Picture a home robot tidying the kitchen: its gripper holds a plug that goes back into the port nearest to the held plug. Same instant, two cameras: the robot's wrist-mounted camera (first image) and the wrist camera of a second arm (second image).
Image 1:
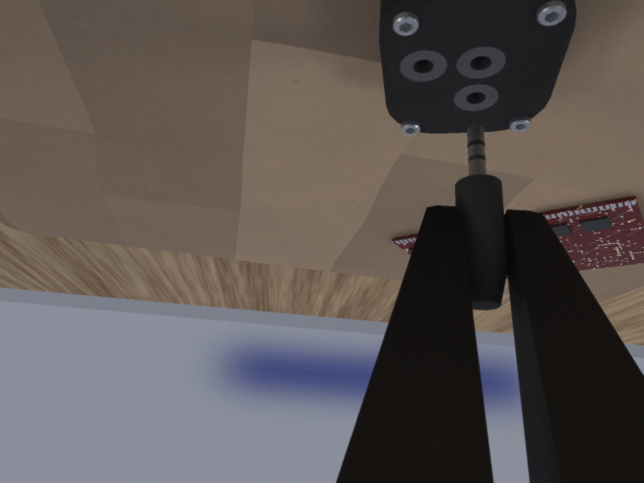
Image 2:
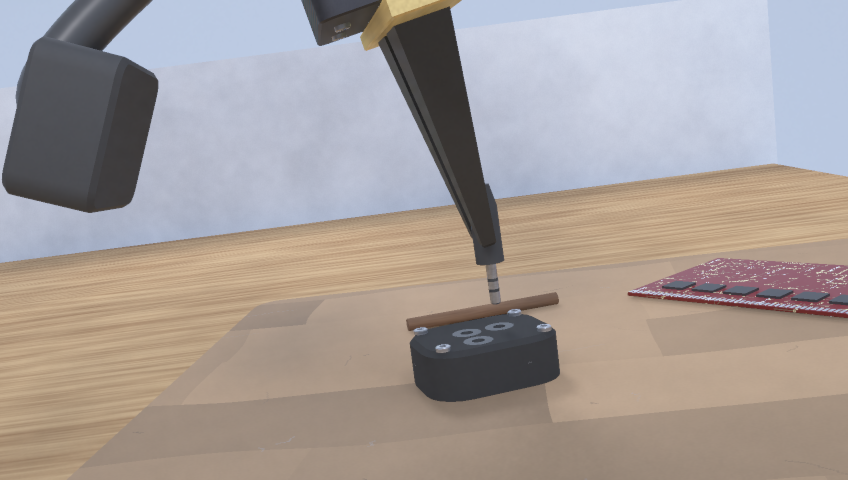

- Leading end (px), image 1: (475,127)
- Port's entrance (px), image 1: (475,97)
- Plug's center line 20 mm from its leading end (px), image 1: (479,212)
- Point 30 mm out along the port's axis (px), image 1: (481,223)
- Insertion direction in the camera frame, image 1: [0.07, -0.93, 0.37]
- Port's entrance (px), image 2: (499,326)
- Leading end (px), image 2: (496,303)
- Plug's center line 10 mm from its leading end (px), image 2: (491,273)
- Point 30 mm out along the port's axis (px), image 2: (488,237)
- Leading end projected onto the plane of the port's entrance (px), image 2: (498,326)
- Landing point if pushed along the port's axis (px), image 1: (474,97)
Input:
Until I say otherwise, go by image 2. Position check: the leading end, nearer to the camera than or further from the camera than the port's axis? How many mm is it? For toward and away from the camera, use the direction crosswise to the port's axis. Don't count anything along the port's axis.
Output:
1 mm nearer
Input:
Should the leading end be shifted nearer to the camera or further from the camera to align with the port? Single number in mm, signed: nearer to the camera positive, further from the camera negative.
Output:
-1
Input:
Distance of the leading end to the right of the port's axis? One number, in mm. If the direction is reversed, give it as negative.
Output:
0
